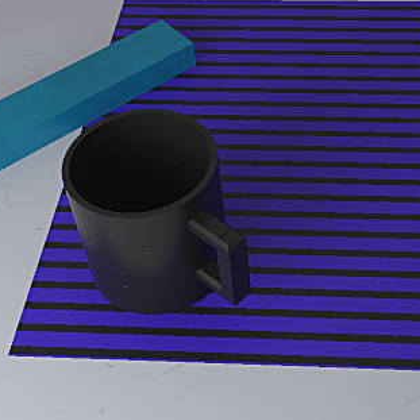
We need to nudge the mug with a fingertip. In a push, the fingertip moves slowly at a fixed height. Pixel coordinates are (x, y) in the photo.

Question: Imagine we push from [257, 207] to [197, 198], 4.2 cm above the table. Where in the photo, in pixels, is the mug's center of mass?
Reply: [160, 225]

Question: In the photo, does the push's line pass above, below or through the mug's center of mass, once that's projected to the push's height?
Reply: Above it

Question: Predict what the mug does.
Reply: It slides, and turns counterclockwise by about 10° (seen from above).
